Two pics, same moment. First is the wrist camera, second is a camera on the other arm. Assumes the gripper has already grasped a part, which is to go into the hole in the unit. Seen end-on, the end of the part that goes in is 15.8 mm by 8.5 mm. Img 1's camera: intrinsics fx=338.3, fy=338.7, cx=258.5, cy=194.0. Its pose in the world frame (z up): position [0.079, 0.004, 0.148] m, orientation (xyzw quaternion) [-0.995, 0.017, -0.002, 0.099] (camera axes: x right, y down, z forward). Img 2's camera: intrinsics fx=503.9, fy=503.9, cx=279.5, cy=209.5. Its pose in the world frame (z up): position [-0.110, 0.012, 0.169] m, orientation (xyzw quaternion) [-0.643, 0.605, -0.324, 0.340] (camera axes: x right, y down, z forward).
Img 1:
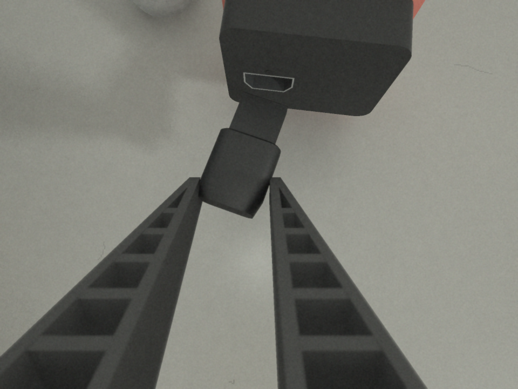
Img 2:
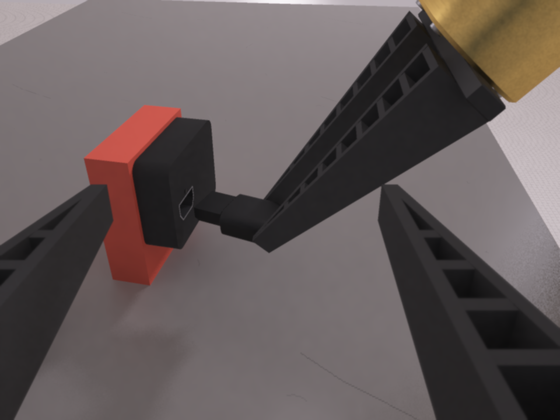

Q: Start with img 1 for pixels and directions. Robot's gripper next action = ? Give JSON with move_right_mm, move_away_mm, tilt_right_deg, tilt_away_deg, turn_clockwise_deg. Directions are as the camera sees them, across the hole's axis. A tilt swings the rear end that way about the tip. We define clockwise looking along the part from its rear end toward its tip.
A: {"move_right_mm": 0.0, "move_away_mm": 0.0, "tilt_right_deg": 13, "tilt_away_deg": 1, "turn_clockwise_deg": 0}
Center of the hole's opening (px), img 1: [268, 83]
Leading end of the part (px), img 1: [265, 104]
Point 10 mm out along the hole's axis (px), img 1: [265, 109]
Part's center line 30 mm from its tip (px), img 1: [235, 183]
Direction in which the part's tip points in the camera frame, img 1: [0.34, -0.92, 0.21]
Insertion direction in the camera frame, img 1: [0.12, -0.97, 0.20]
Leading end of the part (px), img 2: [203, 206]
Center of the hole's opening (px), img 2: [186, 204]
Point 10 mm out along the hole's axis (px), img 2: [207, 206]
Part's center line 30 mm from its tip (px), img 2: [261, 221]
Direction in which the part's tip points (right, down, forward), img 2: [-0.91, -0.22, 0.36]
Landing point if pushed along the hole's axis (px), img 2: [186, 204]
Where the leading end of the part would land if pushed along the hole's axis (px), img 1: [268, 83]
